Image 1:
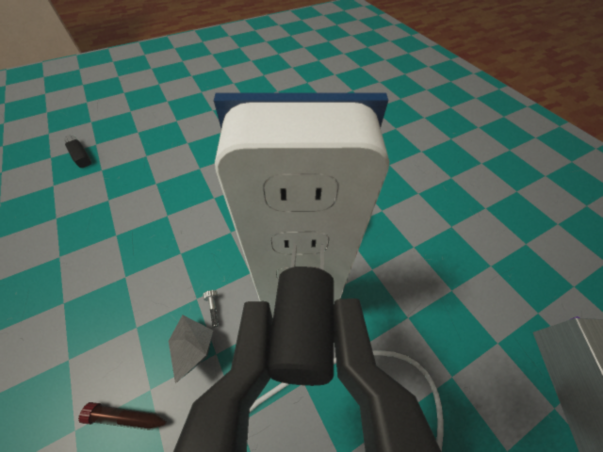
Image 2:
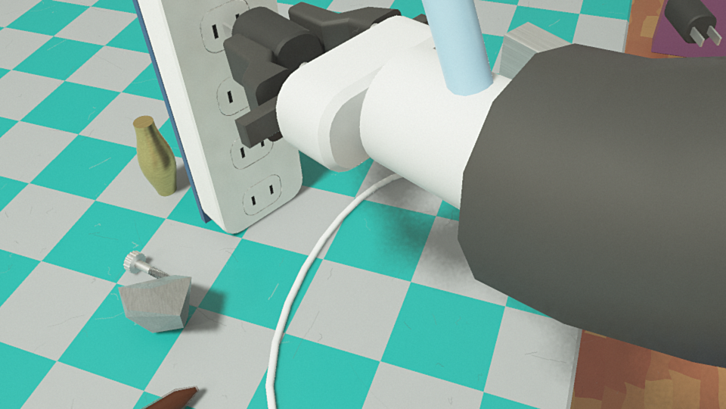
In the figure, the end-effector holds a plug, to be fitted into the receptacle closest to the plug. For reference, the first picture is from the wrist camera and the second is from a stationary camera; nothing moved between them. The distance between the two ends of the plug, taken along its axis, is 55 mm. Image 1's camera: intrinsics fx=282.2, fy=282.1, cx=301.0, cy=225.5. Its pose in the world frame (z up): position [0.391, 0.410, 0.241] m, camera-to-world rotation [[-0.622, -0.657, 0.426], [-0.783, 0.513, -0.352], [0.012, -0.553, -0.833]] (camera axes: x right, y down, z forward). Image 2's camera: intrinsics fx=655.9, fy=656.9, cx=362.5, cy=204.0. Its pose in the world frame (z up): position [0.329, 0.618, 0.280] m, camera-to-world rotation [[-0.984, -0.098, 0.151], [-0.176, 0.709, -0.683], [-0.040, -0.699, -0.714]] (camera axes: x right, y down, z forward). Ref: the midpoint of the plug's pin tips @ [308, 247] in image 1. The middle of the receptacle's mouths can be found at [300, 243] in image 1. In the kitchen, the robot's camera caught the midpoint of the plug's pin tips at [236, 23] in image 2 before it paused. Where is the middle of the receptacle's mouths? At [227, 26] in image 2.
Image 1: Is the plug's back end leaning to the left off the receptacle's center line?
Yes
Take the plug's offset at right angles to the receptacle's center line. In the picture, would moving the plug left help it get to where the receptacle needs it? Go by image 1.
Yes
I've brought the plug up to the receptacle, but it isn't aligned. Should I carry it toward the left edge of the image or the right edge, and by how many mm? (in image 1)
The left edge, 3.9 mm
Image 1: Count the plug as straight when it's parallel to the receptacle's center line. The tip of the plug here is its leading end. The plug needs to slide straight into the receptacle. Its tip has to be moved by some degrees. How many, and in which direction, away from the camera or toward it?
7 degrees, toward the camera.
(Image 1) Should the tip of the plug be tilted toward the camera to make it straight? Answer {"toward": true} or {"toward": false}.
{"toward": true}
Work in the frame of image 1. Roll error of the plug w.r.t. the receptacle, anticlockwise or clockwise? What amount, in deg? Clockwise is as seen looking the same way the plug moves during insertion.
Anticlockwise, 1°
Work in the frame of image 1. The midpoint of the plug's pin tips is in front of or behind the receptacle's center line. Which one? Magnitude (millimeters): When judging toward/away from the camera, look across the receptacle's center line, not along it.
In front, 0.5 mm
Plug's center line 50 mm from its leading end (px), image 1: [300, 362]
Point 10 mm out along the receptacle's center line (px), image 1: [300, 263]
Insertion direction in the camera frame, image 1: [-0.02, -0.83, 0.55]
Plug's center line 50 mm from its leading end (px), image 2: [294, 58]
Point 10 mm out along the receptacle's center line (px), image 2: [239, 34]
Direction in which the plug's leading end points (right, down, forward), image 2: [-0.59, -0.46, 0.66]
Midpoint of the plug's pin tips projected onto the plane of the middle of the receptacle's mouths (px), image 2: [233, 21]
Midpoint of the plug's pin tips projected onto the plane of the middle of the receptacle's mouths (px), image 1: [308, 243]
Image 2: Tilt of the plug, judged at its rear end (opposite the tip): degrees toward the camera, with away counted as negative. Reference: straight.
9°
